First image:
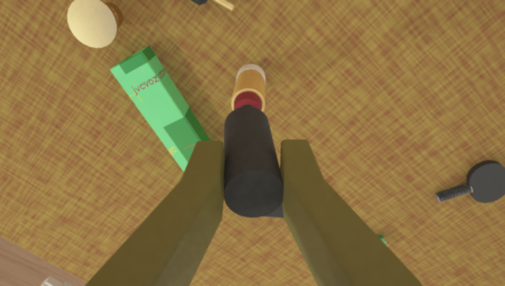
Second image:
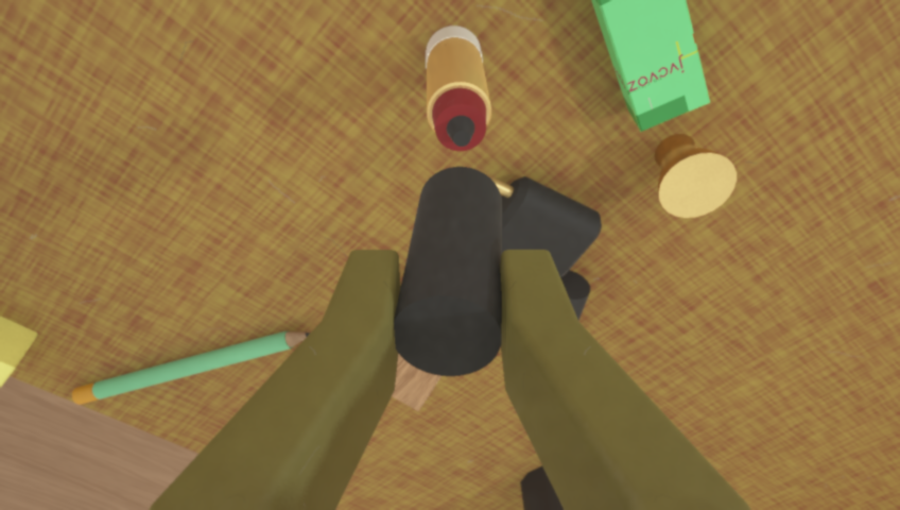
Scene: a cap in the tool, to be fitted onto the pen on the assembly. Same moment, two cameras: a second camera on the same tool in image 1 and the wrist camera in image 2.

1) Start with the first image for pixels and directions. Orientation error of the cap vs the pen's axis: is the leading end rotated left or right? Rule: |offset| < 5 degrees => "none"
left
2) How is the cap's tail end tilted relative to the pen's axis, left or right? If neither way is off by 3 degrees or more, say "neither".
right
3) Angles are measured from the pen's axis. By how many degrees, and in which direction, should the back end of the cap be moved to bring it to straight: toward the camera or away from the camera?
2°, toward the camera
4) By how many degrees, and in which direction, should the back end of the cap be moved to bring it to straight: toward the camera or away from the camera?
2°, toward the camera
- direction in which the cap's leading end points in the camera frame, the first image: [-0.07, -0.52, 0.85]
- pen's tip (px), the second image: [461, 138]
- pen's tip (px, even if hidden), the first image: [246, 116]
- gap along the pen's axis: 21.7 mm
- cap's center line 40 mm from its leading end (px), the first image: [253, 184]
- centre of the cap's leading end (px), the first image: [246, 126]
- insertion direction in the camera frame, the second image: [-0.03, -0.63, 0.78]
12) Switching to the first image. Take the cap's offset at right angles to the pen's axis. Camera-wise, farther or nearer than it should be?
Nearer
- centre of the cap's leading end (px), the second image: [460, 202]
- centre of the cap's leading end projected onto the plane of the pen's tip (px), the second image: [457, 156]
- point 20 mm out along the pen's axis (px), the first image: [244, 134]
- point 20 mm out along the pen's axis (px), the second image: [465, 180]
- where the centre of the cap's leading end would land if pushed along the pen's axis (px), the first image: [248, 106]
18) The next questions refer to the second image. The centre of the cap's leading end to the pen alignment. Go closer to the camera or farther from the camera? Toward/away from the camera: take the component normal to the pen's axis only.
closer
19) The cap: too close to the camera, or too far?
Too far
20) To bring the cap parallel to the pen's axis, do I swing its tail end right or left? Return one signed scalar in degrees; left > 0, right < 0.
-6
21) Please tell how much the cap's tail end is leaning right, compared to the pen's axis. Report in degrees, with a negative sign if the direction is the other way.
-6
